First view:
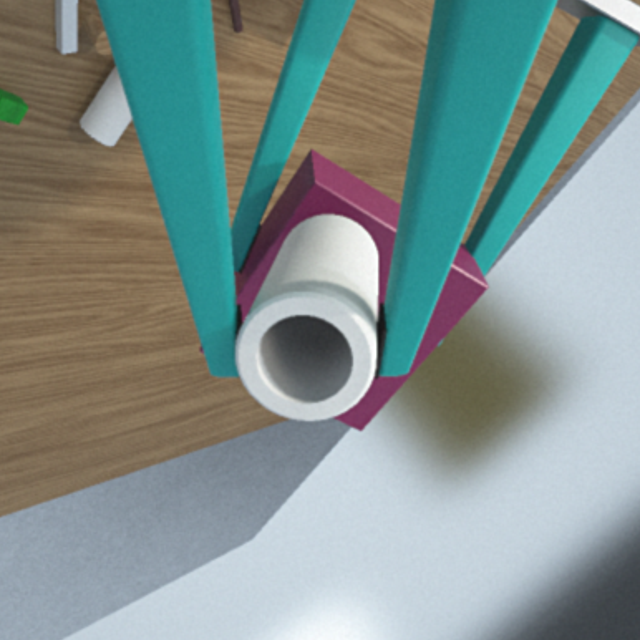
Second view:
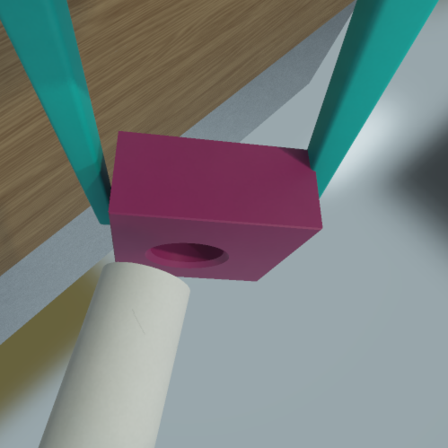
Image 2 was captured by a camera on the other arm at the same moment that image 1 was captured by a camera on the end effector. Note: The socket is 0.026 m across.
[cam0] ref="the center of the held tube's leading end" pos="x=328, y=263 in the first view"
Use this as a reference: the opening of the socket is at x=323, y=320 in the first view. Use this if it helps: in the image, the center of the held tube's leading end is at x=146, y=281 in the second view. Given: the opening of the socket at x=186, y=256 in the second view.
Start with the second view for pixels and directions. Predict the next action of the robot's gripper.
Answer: Tilt the held tube's back end 11° to the right and 5° away from the viewer, pivoting on its leading end. Shift the held tube 12.4 mm to the right and 22.8 mm away from the viewer. Then push it straight in.
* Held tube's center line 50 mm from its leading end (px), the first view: x=310, y=336
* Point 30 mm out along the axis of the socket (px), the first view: x=329, y=379
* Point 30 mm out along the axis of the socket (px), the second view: x=184, y=346
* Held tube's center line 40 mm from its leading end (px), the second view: x=99, y=442
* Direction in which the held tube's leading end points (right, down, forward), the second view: [0.22, -0.84, 0.50]
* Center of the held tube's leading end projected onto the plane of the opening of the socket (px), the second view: x=149, y=232
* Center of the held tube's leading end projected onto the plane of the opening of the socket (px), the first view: x=325, y=239

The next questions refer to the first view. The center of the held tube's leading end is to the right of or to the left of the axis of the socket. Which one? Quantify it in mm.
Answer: Right, 3.1 mm

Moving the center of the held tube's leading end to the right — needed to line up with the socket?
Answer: No
